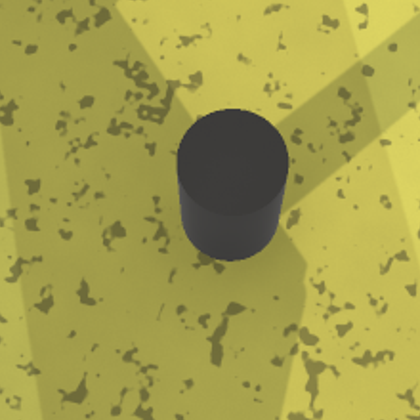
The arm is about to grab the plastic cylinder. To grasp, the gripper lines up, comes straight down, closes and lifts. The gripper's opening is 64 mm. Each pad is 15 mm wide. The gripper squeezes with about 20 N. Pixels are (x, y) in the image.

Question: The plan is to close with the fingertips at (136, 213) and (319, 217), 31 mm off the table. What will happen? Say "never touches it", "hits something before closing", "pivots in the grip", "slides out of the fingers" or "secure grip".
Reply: secure grip
